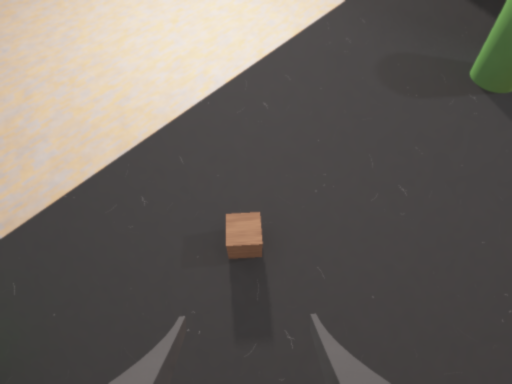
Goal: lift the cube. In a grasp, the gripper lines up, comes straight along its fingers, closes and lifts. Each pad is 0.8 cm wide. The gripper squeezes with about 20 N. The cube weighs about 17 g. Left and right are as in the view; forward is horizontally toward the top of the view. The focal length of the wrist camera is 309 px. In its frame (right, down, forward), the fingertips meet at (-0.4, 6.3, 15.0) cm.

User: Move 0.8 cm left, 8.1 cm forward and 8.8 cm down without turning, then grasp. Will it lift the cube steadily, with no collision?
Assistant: Yes.
